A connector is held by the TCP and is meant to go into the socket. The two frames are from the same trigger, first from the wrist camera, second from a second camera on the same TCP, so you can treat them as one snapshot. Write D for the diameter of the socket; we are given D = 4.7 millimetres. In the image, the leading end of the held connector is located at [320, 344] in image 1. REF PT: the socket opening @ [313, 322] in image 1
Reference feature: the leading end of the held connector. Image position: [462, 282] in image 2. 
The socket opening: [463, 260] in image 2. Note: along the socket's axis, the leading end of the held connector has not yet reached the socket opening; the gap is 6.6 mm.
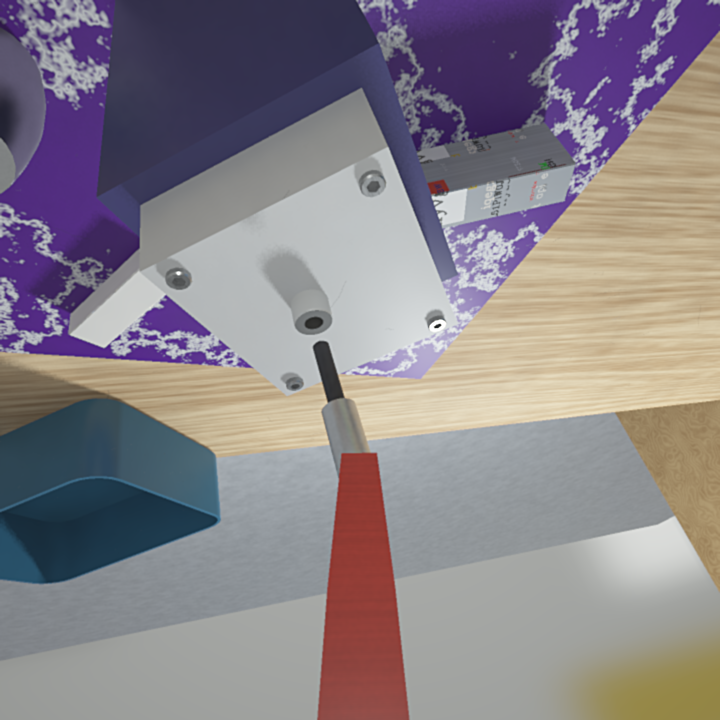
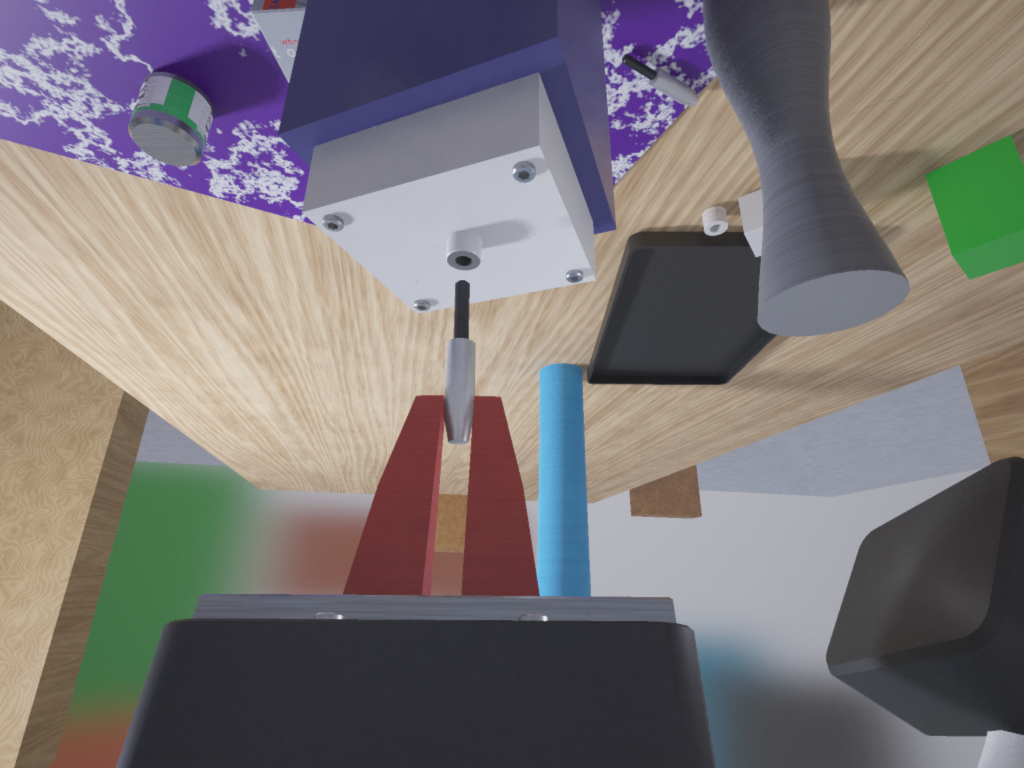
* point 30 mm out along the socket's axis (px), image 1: [338, 431]
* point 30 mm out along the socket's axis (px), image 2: [458, 361]
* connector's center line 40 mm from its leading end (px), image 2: [458, 426]
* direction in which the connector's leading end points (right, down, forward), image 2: [-0.01, -0.95, 0.31]
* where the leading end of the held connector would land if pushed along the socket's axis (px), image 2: [463, 261]
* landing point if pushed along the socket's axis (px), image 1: [315, 322]

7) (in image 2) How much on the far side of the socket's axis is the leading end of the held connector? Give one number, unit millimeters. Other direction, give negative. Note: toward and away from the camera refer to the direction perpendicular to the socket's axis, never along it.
0.3

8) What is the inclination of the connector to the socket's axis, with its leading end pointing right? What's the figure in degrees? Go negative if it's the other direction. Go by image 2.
-1

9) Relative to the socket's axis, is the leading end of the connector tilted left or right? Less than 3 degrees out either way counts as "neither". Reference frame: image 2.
neither

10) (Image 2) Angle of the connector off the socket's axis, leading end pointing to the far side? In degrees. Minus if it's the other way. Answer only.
-2

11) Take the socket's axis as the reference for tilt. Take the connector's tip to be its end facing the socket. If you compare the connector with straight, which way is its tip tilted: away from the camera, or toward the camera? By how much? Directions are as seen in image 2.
Toward the camera, 2 degrees

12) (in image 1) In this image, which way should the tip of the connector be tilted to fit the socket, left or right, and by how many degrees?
Right, 2 degrees

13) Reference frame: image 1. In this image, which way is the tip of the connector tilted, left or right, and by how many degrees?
Left, 2 degrees
